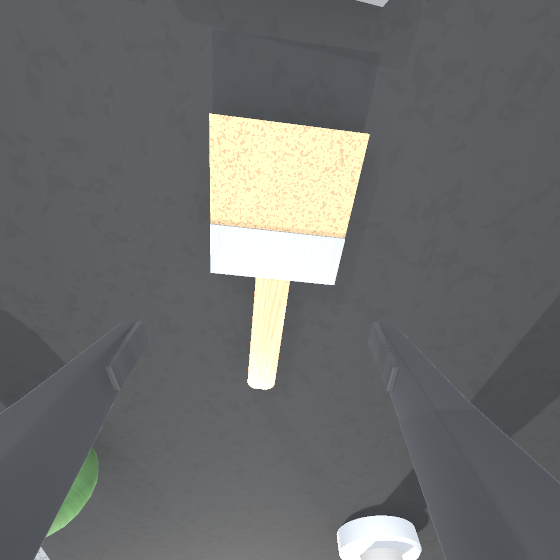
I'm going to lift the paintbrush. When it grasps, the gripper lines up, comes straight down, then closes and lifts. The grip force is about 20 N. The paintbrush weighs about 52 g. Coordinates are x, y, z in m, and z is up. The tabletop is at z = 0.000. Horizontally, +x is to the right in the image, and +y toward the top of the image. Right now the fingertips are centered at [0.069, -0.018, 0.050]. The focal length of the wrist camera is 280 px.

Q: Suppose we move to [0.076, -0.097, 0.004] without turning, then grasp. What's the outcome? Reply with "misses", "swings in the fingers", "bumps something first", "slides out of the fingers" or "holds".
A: holds

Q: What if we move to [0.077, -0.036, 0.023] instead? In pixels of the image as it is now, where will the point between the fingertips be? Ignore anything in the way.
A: [278, 325]

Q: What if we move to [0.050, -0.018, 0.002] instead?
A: [231, 275]

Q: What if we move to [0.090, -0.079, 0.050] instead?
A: [303, 423]

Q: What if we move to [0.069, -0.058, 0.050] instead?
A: [260, 396]

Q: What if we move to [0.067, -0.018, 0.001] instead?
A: [260, 274]
